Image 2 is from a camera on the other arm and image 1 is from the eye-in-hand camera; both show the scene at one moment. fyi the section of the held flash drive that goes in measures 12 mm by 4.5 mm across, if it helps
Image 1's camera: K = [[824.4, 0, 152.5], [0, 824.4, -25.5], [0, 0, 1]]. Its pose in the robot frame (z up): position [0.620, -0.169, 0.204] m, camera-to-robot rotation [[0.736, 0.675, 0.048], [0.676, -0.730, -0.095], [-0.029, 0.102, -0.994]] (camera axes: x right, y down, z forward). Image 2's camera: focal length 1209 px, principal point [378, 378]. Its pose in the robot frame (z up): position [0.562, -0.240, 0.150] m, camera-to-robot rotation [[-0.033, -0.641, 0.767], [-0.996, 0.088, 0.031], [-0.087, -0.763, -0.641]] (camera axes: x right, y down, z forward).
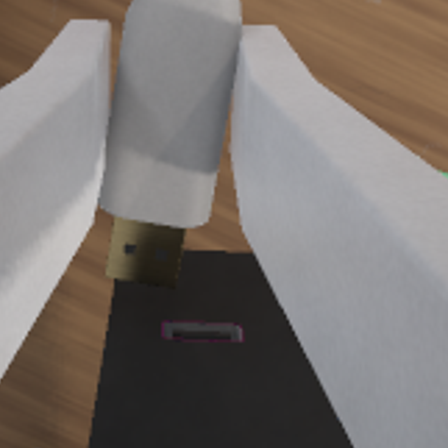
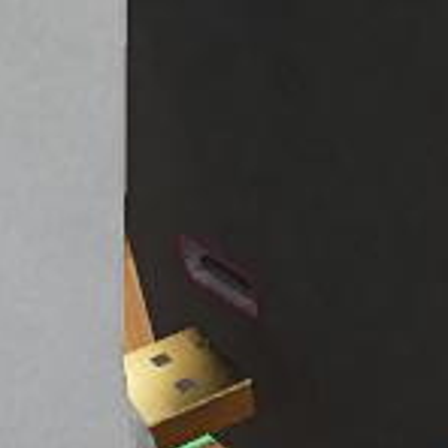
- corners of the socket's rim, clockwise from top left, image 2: [180, 236], [249, 278], [257, 316], [189, 273]
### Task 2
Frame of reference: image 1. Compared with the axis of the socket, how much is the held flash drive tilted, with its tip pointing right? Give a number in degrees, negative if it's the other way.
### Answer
-8
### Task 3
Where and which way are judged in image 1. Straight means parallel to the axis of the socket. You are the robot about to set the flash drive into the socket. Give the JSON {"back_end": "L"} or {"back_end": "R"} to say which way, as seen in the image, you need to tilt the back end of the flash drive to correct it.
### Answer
{"back_end": "L"}
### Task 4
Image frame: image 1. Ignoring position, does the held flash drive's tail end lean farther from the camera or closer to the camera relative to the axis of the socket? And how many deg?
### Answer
closer, 3 degrees
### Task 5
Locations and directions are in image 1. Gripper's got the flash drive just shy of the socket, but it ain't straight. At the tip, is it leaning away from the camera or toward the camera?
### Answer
Away
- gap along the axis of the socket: 7.6 mm
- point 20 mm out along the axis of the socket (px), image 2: [63, 362]
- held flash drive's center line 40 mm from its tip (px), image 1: [180, 46]
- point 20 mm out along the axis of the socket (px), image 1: [206, 214]
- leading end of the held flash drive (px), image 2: [225, 367]
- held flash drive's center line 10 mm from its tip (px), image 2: [138, 406]
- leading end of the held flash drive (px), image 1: [140, 277]
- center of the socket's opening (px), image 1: [202, 331]
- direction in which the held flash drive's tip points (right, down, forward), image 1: [-0.16, 0.98, 0.15]
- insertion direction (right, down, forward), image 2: [0.73, -0.49, 0.48]
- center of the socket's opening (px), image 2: [218, 275]
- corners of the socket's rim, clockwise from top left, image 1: [164, 322], [239, 325], [241, 341], [164, 338]
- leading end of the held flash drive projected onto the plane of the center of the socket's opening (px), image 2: [282, 333]
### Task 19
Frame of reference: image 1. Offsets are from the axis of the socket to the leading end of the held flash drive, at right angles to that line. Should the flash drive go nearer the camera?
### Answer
Yes
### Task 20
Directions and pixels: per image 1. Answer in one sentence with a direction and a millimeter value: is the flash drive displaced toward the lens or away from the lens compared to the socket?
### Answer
It is displaced 2.7 mm away from the lens.
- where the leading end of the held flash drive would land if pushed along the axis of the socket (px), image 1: [139, 320]
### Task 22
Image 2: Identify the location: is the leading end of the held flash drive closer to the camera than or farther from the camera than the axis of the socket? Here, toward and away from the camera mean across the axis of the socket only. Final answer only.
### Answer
closer
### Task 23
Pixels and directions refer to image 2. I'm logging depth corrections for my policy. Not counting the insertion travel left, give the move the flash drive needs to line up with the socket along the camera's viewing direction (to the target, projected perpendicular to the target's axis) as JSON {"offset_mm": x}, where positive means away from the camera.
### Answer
{"offset_mm": 6.3}
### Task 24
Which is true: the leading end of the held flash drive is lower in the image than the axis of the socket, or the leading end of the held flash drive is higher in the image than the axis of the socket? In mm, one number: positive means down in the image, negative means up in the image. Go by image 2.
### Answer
8.9
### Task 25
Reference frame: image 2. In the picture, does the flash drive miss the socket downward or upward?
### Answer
It misses downward in the picture.
